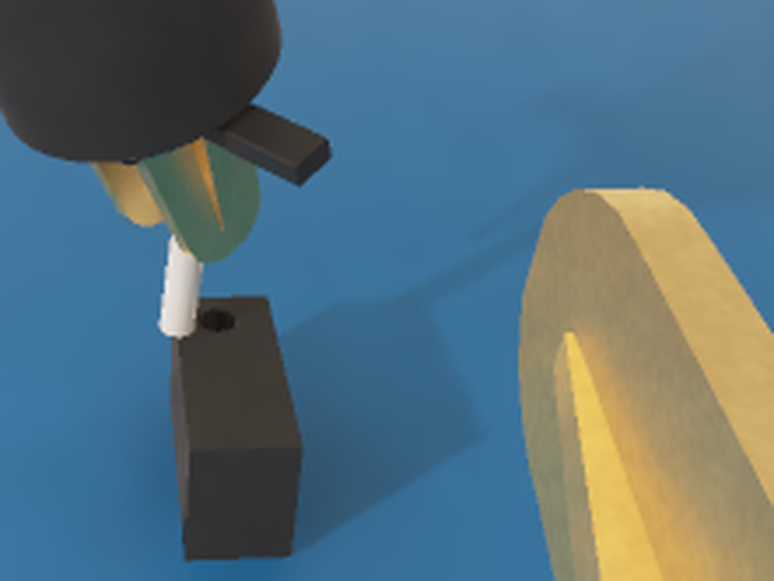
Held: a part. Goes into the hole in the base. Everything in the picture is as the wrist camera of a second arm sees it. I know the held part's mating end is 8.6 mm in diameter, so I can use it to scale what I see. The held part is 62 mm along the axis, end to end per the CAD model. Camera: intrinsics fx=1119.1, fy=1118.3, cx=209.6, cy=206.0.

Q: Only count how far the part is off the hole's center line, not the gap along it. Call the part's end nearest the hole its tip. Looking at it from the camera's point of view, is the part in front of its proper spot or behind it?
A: front
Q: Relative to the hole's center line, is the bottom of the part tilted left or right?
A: Left
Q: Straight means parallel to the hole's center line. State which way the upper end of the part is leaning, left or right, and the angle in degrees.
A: Right, 5 degrees
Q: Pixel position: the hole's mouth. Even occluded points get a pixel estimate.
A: (217,319)
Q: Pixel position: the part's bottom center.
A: (176,326)
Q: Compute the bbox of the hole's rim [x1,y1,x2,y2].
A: [198, 309, 235, 330]
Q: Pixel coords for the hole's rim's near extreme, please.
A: (217,330)
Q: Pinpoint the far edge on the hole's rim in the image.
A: (217,309)
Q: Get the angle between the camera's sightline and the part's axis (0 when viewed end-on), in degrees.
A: 56
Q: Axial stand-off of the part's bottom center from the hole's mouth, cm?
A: 0.3 cm
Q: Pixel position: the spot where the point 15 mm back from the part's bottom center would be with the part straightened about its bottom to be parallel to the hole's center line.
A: (178,276)
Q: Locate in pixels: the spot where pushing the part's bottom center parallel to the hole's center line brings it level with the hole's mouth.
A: (176,337)
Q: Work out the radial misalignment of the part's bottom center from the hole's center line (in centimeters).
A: 1.3
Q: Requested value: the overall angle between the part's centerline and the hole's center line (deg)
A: 5
